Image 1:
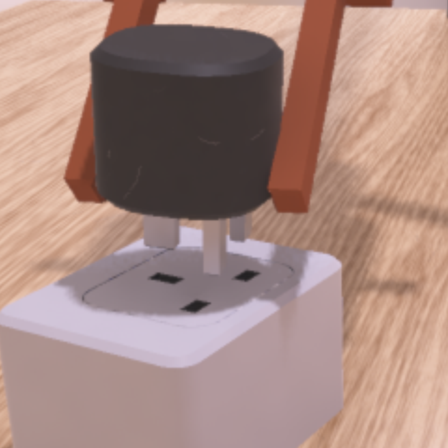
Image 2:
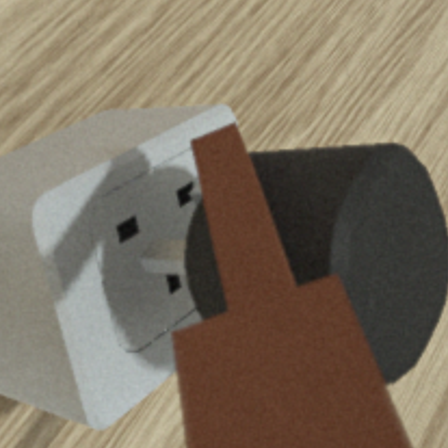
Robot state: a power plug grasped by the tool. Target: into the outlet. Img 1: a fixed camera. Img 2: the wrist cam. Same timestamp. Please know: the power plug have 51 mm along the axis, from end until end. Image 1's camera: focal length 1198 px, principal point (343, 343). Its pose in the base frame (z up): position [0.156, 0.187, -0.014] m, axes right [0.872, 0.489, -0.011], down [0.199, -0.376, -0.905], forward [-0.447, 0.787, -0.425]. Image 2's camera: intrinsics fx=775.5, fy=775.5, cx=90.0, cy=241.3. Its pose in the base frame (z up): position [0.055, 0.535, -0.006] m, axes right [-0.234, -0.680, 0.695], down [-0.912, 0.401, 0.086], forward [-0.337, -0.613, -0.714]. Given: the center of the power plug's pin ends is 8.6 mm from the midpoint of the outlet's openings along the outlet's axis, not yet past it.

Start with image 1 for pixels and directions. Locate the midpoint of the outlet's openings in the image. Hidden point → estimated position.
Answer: (190, 283)
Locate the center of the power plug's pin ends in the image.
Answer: (191, 249)
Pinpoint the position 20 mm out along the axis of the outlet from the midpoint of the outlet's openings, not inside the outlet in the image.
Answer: (184, 207)
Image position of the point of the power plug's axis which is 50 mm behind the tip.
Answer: (188, 45)
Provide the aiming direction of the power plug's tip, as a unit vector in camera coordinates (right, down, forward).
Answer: [-0.04, 0.89, 0.45]
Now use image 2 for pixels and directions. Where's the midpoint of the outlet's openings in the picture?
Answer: (166, 247)
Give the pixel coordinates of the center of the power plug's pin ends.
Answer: (191, 253)
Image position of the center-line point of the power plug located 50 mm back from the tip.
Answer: (400, 264)
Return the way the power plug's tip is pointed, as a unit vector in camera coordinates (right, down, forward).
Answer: [-0.68, -0.03, 0.74]
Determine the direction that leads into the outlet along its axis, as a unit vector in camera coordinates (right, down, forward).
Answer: [-0.69, -0.09, 0.71]
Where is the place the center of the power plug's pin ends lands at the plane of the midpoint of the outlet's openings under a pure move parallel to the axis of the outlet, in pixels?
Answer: (162, 250)
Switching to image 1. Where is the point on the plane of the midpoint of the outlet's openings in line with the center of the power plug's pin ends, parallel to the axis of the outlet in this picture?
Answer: (193, 281)
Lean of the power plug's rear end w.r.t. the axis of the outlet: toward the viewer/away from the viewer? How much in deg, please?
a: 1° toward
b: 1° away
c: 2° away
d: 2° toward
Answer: d
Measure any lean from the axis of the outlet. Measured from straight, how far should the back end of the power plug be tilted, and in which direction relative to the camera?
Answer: 2°, away from the camera
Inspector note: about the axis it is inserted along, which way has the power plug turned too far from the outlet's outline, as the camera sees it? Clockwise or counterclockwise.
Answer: counterclockwise
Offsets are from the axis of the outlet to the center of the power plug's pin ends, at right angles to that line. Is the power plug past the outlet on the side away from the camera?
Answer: Yes
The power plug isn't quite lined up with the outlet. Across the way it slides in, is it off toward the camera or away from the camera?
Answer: away
